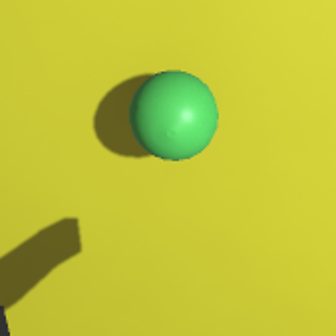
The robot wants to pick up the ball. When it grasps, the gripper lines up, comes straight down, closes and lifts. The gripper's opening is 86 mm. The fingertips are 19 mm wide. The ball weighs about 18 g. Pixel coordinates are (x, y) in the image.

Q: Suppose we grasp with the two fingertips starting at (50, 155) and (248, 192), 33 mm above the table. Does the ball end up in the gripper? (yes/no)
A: no
